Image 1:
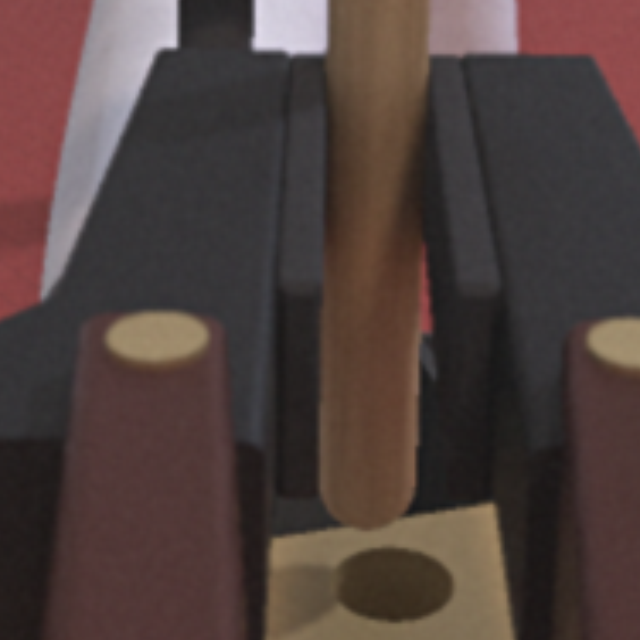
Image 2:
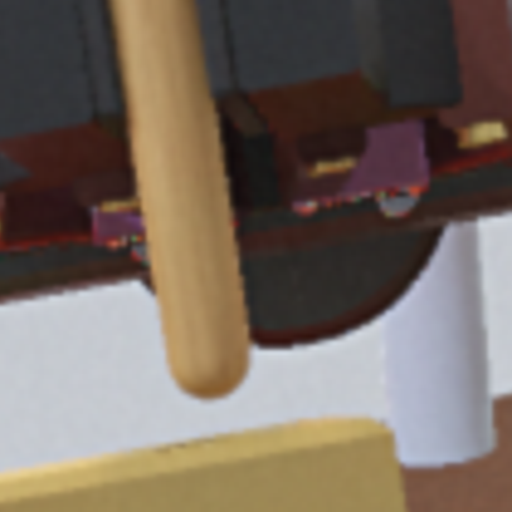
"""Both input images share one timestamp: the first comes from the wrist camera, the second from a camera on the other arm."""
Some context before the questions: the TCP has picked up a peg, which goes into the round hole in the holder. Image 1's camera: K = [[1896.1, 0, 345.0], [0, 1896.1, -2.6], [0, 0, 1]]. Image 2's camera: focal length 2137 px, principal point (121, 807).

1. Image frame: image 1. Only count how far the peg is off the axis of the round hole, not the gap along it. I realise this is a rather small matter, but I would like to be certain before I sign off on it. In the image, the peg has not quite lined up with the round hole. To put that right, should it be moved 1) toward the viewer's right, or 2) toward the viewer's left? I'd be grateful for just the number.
1
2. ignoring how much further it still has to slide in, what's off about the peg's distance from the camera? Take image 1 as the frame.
it's too far
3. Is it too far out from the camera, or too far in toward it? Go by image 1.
Too far out from the camera, 2.8 mm.
